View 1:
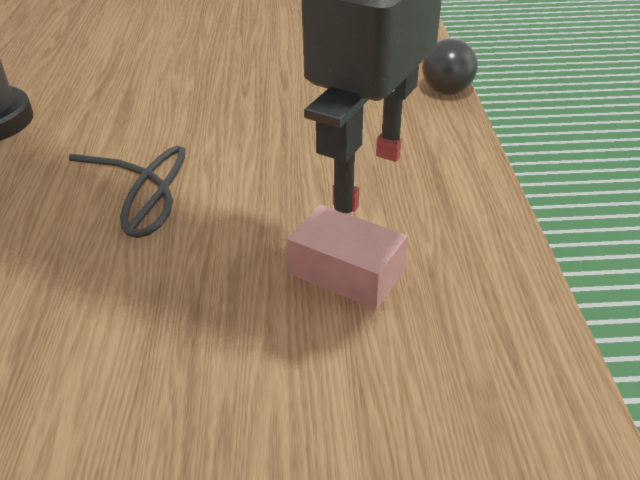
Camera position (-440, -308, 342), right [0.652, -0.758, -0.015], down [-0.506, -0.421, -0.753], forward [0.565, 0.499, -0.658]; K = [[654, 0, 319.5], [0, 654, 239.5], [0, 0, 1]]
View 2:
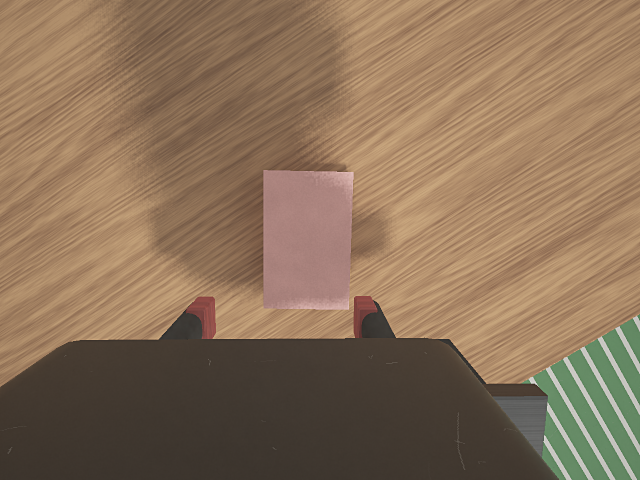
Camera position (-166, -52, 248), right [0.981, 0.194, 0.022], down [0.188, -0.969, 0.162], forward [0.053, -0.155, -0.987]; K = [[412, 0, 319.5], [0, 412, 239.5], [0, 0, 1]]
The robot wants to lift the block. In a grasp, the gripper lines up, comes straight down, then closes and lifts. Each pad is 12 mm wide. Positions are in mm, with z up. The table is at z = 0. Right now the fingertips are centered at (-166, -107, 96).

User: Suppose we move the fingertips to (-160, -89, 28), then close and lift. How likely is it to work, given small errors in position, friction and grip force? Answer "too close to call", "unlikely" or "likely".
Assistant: likely

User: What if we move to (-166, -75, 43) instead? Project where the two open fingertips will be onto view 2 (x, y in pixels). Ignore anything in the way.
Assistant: (250, 218) and (355, 218)

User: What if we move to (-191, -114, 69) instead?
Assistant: (172, 297) and (290, 296)

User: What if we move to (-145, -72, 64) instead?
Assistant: (289, 225) and (406, 225)

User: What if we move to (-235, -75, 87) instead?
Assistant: (56, 194) and (194, 195)

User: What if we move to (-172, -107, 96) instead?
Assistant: (198, 312) and (337, 311)

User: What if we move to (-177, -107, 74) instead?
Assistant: (200, 293) and (322, 292)

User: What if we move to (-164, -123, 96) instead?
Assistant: (214, 353) and (350, 352)

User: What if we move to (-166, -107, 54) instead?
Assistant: (235, 285) and (344, 284)
